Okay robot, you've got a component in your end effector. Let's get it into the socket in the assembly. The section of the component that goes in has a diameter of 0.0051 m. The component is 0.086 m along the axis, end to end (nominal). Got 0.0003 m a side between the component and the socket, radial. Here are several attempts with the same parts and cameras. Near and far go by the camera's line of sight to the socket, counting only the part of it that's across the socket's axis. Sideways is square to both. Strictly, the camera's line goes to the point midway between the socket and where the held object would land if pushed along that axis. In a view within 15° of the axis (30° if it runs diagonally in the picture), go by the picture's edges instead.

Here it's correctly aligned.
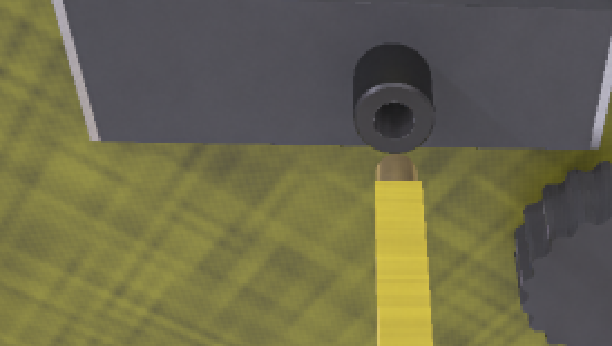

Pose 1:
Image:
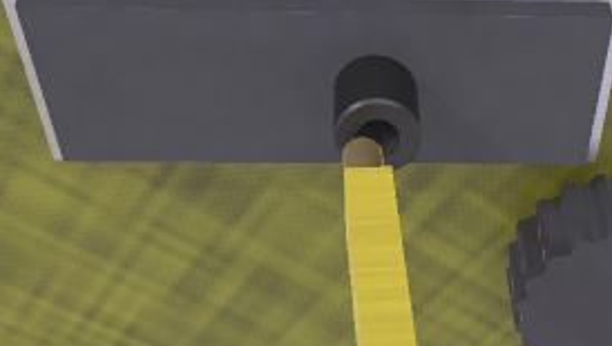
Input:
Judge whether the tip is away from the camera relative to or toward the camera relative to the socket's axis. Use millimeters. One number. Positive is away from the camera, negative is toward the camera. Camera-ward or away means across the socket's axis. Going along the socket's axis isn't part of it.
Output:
1.2
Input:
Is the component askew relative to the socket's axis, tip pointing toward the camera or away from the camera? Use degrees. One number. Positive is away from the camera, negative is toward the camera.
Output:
-2
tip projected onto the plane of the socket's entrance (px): [362, 147]

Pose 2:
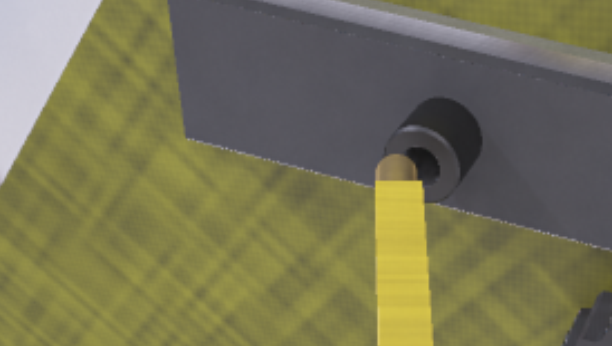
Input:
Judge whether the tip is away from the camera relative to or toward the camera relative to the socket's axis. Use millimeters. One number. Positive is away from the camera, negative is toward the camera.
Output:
-1.0
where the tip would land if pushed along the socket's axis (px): [412, 151]

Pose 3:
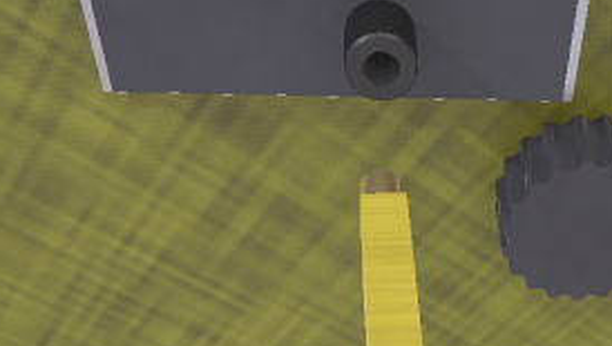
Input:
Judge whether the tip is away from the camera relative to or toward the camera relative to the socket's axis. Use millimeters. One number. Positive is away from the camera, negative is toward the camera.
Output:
-1.2
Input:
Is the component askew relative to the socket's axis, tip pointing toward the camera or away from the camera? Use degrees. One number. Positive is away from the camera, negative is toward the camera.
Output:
2
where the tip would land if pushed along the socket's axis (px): [376, 61]

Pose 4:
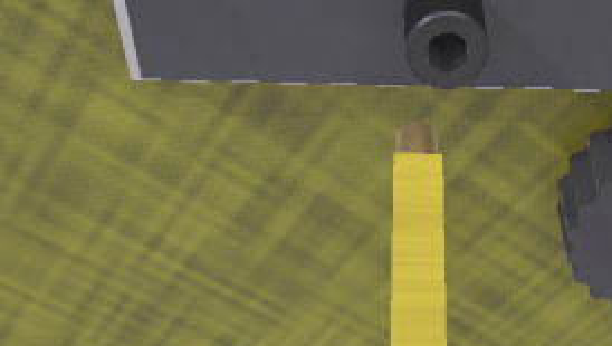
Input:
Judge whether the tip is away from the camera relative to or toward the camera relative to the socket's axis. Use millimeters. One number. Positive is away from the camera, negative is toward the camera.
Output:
2.3
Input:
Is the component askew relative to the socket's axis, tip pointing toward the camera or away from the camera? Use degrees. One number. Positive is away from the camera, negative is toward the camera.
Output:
-5
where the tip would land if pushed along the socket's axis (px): [412, 72]

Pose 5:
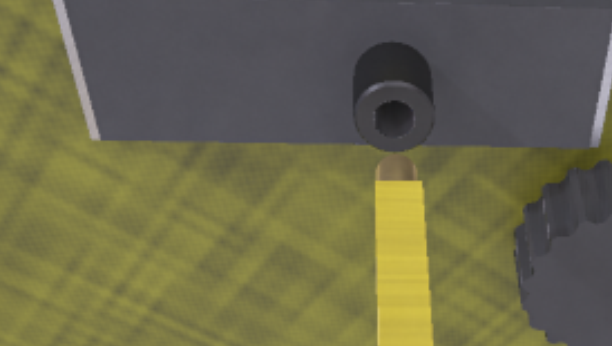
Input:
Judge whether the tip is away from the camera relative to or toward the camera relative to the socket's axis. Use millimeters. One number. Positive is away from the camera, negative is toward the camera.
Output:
0.0
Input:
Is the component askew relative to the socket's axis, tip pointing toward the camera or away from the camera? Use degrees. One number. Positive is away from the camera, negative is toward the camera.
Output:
0
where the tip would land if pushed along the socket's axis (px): [394, 119]
